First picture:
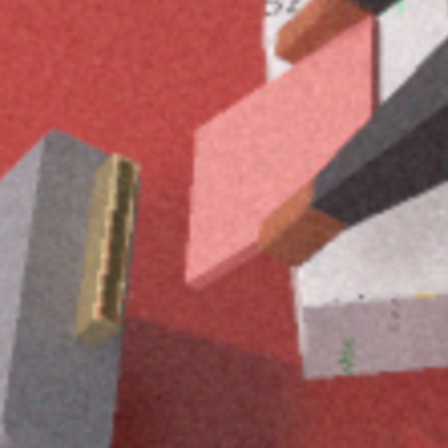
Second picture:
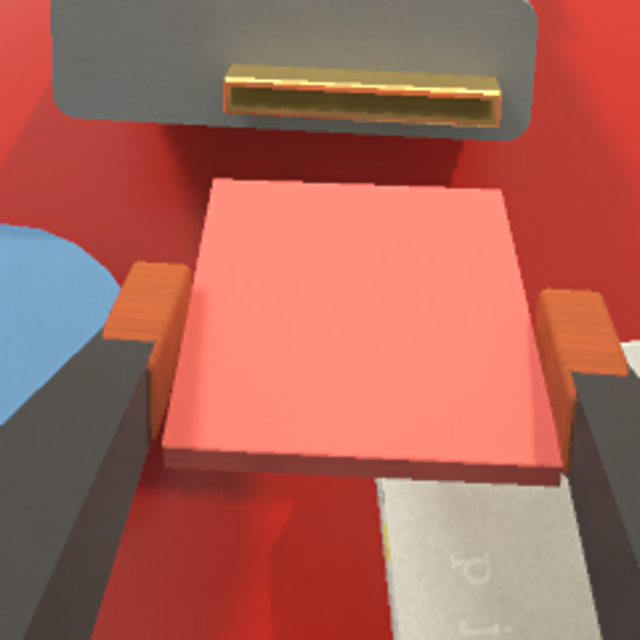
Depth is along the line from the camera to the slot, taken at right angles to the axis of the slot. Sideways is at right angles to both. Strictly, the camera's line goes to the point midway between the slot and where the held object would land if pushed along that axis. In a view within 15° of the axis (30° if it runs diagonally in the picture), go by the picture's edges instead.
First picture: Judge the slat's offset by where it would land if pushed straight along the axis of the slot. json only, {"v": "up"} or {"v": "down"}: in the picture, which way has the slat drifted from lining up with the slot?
{"v": "down"}
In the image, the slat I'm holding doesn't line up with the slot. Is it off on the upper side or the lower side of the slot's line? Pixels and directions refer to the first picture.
lower
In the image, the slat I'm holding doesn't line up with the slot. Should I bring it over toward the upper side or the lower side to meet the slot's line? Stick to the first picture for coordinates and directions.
upper
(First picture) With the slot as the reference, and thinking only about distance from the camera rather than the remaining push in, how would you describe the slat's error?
Further from the camera than the target
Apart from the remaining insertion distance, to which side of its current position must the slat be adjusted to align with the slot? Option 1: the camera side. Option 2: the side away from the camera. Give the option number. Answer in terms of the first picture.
1
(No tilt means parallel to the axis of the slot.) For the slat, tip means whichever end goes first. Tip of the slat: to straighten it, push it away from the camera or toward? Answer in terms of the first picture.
Away
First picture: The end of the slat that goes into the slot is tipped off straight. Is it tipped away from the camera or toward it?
toward
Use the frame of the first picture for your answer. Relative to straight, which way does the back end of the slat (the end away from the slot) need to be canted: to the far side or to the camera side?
Camera side
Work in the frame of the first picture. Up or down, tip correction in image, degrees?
Down 8°
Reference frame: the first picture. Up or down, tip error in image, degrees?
Up 8°
